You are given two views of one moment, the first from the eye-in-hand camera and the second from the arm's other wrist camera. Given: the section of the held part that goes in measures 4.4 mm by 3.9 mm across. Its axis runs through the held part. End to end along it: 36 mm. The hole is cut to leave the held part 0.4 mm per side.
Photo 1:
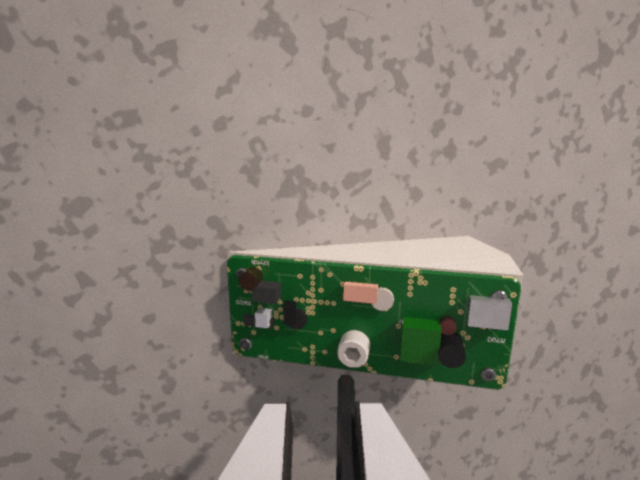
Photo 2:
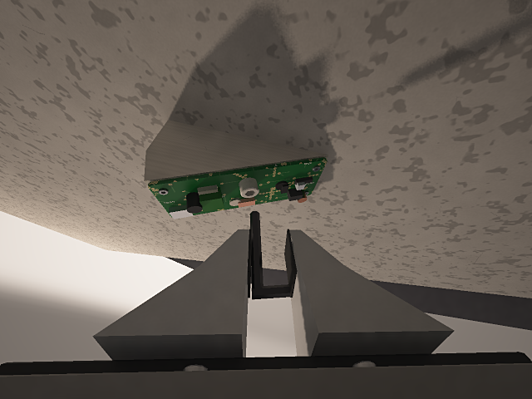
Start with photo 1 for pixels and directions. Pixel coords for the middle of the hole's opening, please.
(352, 354)
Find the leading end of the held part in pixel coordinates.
(346, 379)
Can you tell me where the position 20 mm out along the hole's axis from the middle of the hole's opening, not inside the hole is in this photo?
(340, 397)
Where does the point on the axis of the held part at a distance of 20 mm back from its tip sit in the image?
(346, 438)
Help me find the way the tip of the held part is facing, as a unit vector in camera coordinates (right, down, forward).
[0.05, -0.33, 0.94]
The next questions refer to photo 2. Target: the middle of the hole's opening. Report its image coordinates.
(250, 193)
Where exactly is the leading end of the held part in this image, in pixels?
(254, 212)
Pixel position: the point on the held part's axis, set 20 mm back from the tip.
(256, 255)
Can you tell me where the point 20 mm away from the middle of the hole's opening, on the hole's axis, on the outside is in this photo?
(258, 231)
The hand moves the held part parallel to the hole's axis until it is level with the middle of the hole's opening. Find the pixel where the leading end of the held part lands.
(250, 192)
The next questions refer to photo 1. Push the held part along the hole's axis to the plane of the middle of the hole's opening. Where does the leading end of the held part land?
(352, 357)
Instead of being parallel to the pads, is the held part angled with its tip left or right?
Right
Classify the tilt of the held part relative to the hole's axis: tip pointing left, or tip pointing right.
Left
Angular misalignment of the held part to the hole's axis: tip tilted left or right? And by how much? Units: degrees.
Left, 10°
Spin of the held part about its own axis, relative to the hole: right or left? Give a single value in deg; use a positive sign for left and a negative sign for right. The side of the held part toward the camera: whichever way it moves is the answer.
2
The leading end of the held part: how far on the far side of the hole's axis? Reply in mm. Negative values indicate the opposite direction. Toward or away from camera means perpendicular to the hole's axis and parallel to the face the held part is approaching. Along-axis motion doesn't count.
0.9
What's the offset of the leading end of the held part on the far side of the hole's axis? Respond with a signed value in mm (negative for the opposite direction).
0.9
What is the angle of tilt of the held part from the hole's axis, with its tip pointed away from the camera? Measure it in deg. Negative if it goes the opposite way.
-1
